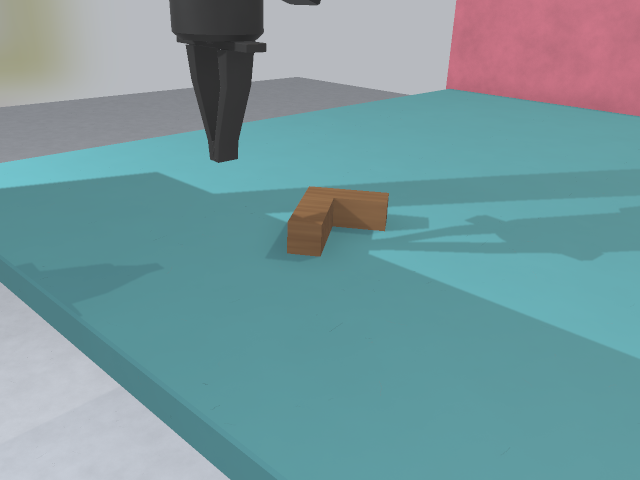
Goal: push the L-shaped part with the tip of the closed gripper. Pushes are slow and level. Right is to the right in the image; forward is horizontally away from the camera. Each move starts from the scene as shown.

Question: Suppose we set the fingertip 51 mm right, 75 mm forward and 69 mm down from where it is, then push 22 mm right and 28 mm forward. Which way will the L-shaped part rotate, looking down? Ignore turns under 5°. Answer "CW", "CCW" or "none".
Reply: CW

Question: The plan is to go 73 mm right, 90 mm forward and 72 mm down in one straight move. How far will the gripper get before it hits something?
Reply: About 103 mm

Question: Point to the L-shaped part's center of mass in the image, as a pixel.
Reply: [330, 215]

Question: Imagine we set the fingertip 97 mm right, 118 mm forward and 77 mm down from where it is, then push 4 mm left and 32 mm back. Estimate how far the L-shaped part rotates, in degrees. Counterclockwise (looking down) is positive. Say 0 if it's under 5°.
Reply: 0

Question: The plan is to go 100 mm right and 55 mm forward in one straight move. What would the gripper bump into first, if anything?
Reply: Nothing

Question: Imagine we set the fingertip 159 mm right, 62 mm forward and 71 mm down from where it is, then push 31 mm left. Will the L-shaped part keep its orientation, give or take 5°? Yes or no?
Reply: Yes
